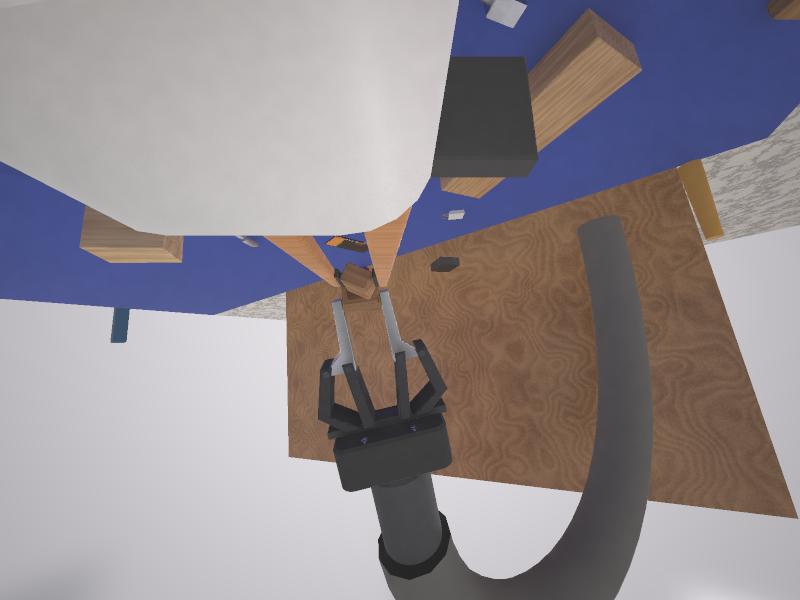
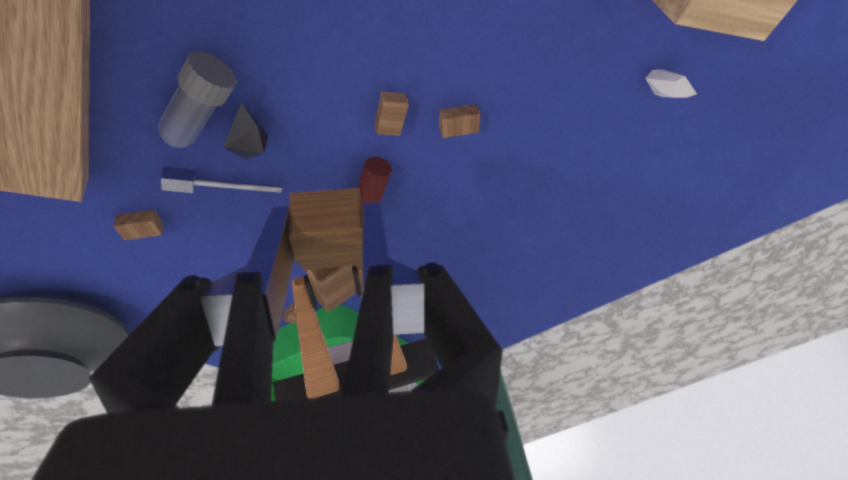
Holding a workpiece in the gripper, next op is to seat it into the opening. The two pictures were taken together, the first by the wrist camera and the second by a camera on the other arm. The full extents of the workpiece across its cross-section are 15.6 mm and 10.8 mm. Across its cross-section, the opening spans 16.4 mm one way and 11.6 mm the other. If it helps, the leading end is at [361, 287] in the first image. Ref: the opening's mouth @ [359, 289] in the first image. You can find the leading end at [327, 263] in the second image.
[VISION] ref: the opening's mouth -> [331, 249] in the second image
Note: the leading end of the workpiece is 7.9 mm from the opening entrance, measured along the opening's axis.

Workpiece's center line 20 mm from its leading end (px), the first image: [357, 277]
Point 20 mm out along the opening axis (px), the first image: [356, 280]
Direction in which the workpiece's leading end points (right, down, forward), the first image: [0.00, 0.22, 0.97]
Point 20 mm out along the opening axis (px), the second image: [336, 276]
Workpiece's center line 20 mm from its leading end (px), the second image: [334, 289]
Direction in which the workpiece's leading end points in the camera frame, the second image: [0.01, -0.60, -0.80]
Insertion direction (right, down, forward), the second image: [0.06, -0.59, -0.80]
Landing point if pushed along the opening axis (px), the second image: [326, 252]
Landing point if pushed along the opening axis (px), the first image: [362, 291]

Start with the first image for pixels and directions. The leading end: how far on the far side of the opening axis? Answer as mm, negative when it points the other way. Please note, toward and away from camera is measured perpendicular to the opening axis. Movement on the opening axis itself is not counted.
-1.6

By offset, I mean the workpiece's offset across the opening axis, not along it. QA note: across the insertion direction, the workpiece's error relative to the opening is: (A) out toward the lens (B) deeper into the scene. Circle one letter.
A

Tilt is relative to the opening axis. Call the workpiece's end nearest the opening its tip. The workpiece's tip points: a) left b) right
b

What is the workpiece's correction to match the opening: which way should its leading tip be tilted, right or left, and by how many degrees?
Left, 3 degrees

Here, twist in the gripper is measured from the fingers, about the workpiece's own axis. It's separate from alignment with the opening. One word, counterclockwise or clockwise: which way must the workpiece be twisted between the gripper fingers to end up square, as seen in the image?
counterclockwise

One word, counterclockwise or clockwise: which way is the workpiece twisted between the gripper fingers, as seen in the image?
clockwise

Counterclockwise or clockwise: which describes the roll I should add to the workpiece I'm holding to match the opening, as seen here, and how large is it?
Counterclockwise, 33°.

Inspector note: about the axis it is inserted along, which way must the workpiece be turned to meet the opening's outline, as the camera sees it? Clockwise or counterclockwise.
counterclockwise

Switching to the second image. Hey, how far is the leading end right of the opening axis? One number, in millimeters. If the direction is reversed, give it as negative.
-2.4
